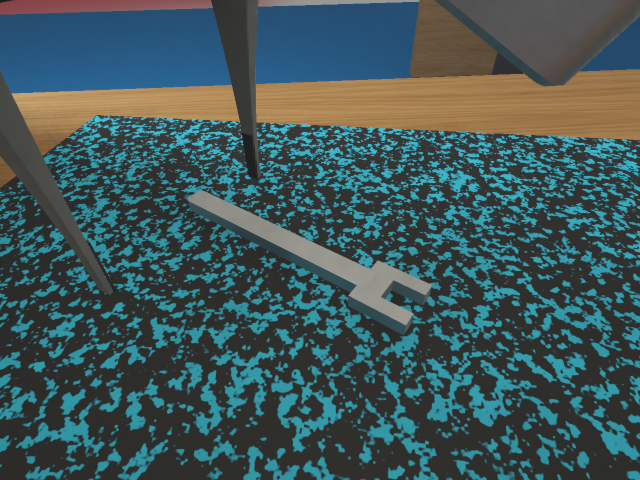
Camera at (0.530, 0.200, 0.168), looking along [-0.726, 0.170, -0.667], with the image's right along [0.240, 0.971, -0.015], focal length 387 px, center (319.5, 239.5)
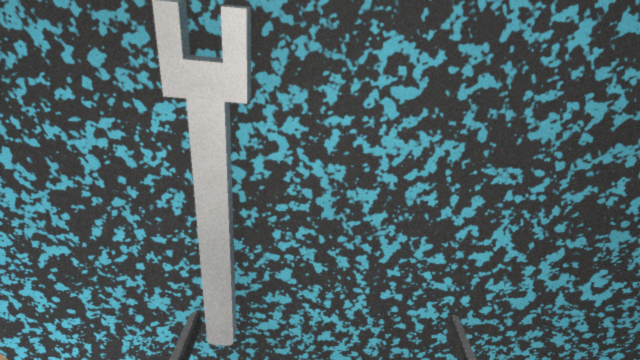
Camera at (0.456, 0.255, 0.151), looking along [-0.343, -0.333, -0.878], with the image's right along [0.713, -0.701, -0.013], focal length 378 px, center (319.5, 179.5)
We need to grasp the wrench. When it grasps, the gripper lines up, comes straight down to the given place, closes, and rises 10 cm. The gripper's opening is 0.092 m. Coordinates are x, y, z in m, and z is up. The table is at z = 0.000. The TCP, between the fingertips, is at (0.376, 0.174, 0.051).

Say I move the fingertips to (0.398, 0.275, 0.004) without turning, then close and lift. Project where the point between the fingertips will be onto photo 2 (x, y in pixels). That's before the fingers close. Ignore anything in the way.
(178, 52)

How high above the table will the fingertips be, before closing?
0.004 m

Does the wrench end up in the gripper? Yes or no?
Yes

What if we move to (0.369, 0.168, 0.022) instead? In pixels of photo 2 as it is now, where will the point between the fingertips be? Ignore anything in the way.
(320, 282)
